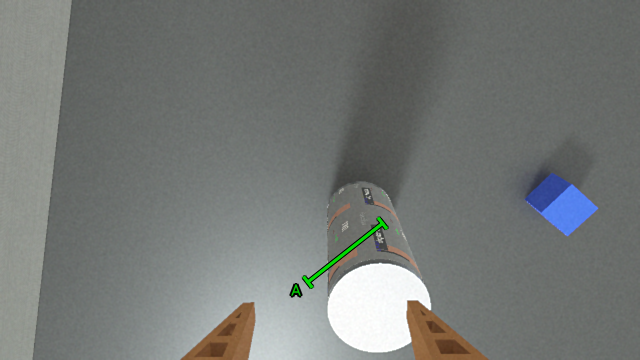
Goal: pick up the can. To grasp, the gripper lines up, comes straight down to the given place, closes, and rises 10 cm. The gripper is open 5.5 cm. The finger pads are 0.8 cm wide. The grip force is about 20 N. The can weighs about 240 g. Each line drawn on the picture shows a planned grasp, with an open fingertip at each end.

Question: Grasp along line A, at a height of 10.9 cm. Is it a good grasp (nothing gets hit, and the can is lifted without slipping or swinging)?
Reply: No.
